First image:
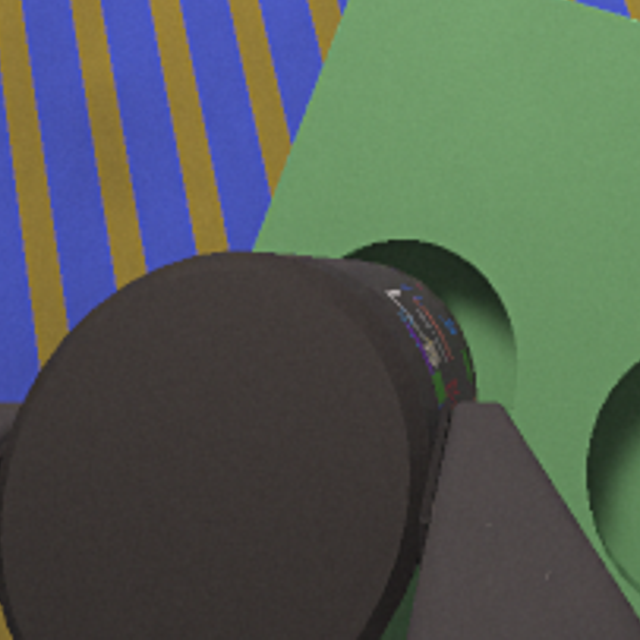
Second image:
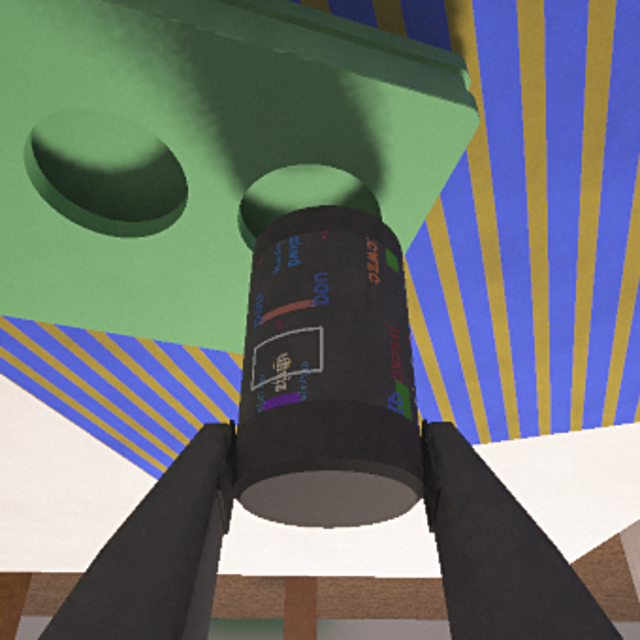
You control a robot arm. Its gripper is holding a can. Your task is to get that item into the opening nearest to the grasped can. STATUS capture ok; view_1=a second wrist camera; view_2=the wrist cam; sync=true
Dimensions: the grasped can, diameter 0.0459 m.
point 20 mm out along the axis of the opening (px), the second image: (309, 269)

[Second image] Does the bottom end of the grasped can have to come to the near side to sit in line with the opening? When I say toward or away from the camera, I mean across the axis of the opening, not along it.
no

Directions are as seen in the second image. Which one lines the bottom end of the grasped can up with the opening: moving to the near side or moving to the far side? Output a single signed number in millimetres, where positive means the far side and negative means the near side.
3.2
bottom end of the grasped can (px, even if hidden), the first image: (349, 399)
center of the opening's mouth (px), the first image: (396, 367)
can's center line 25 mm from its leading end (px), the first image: (318, 417)
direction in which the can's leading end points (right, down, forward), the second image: [0.00, -0.85, 0.53]
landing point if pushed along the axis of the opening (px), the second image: (327, 217)

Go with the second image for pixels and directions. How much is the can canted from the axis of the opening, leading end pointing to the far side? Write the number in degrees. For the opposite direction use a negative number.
-2

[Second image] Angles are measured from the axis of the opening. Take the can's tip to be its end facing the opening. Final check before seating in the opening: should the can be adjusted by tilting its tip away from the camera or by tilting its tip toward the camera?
It should be adjusted by tilting its tip 2° away from the camera.
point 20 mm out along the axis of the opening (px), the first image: (380, 381)

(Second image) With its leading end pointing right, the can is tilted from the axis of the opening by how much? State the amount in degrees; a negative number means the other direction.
0
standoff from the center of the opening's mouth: 17.7 mm
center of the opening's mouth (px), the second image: (309, 224)
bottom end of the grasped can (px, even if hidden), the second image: (327, 257)
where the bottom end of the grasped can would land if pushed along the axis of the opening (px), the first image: (366, 385)
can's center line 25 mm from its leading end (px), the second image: (327, 322)
